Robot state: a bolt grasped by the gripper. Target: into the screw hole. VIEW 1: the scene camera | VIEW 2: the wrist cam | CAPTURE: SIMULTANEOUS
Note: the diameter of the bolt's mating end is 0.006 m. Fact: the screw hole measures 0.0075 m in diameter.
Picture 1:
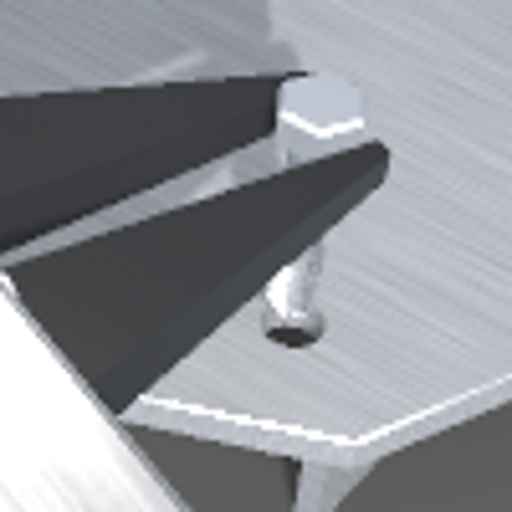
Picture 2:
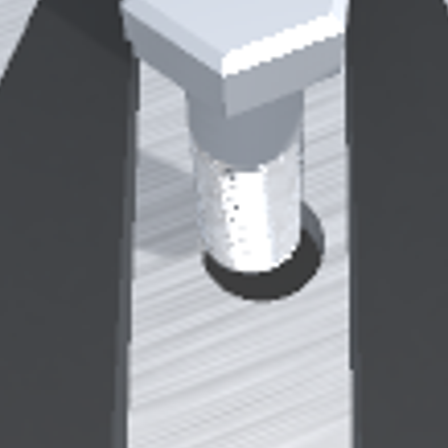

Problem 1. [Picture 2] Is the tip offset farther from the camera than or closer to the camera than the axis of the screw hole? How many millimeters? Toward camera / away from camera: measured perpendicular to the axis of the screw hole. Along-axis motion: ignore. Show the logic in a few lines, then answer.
Picture 2: tip at [250, 228], screw hole at [262, 243]
Picture 1: tip at [290, 299], screw hole at [292, 323]
Let g be the gap along the axis, d the offset away from picture 2's camera, and s the offset to the right in picture 2
s ≈ -0.7 mm
In picture 2 it looks 0.9 mm out along the axis: 0.35 g + 0.94 d + 0.01 s = 0.9
In picture 1 it looks 2.6 mm out along the axis: 0.69 g + 0.47 d - 0.54 s = 2.6
Solving: g = 3.4 mm, d = -0.3 mm
So: closer, 0.3 mm
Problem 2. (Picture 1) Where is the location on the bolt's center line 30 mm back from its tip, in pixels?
[321, 111]
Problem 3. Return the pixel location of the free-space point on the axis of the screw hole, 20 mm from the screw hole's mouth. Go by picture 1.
[312, 201]
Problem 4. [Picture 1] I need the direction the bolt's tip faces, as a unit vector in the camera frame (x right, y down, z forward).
[0.01, 0.69, 0.72]
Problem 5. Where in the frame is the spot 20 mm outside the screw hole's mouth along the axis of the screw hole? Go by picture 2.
[261, 106]
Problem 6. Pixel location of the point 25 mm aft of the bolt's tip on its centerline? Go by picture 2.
[242, 30]
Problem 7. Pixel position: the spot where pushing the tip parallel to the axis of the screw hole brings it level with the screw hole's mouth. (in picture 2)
[251, 248]
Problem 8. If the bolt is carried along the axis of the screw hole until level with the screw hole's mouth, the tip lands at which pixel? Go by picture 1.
[287, 321]
